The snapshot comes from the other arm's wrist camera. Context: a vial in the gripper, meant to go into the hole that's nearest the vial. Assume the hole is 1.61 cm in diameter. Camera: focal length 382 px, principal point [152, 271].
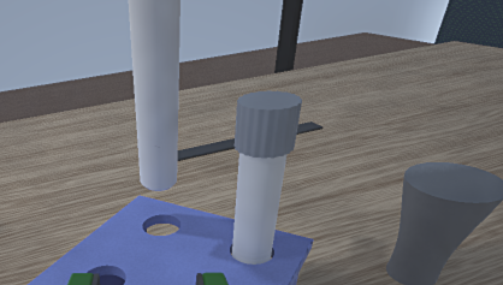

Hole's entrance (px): [161, 224]
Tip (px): [158, 181]
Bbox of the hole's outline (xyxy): [142, 214, 180, 235]
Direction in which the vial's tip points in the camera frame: [0.03, 0.66, 0.75]
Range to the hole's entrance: 16.0 cm
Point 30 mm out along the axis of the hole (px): [156, 155]
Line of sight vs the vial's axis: 55°
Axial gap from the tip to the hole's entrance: 19.7 mm
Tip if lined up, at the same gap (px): [158, 181]
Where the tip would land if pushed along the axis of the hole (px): [161, 224]
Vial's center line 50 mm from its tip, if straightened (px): [148, 28]

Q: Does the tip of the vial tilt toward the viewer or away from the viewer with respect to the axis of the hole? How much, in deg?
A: Away, 9°

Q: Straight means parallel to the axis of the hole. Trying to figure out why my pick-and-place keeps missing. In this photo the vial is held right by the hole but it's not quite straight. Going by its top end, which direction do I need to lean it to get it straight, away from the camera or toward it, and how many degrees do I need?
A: Away from the camera, 9°

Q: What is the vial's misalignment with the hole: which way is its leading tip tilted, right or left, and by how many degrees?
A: Left, 2 degrees

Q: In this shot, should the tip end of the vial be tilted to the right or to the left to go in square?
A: It should be tilted to the right.
